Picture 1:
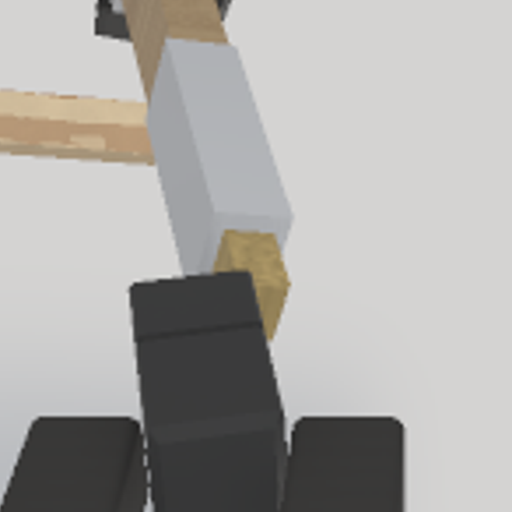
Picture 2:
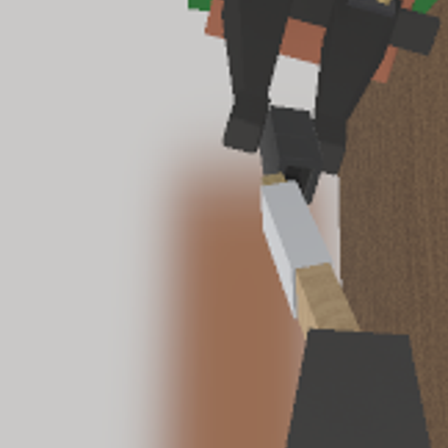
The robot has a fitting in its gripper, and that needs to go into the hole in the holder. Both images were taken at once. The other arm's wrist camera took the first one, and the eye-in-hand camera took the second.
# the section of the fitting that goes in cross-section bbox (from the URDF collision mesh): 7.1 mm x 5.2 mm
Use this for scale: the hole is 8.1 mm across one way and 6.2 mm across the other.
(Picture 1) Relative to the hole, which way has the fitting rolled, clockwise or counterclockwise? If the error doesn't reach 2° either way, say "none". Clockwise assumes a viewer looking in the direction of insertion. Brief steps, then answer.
Across its tip, its midline runs from (230, 312) to (282, 315)
Matched to the hole, that would run from (229, 317) to (283, 309)
So it's rolled about 16° counterclockwise
Answer: counterclockwise
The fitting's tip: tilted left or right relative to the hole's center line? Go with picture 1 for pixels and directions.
right
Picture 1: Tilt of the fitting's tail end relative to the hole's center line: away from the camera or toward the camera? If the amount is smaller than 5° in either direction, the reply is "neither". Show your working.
Tip at (256, 313)
50 mm back along its center line: (177, 39)
If it were straight, that would be at (206, 95)
The difference has a component of 62.9 px toward the camera
At about 7.62 px/mm, that's 62.9 / 7.62 = 8.3 mm
Its tail end leans asin(8.3 / 50) = 10° that way, so its tip points away from the camera
Answer: toward
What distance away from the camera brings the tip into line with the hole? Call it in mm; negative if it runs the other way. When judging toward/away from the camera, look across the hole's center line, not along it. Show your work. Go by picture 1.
Picture 1: tip at (256, 313), hole at (195, 334)
Picture 2: tip at (272, 187), hole at (295, 181)
Let g be the gap along the axis, d the offset away from picture 1's camera, and s the offset to the right in picture 1
s ≈ 6.1 mm
In picture 1 it looks 0.9 mm out along the axis: 0.55 g - 0.84 d + 0.03 s = 0.9
In picture 2 it looks 0.0 mm out along the axis: 0.62 g + 0.68 d - 0.39 s = 0.0
Solving: g = 2.8 mm, d = 1.0 mm
Answer: -1.0
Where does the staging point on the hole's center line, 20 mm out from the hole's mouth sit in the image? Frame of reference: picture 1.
(177, 230)
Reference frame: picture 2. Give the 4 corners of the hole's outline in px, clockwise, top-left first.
(287, 166), (312, 169), (303, 196), (279, 193)
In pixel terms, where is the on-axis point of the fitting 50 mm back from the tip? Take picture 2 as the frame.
(326, 321)
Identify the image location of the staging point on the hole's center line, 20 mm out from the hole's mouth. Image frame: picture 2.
(307, 237)
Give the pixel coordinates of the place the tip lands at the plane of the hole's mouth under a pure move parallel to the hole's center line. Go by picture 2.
(270, 180)
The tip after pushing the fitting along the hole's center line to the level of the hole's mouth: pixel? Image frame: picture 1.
(260, 329)
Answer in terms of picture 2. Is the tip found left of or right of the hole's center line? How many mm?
left, 5.8 mm
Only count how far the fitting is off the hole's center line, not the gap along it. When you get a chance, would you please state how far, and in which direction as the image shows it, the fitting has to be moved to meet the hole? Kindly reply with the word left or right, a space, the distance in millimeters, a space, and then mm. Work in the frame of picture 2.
right 5.8 mm
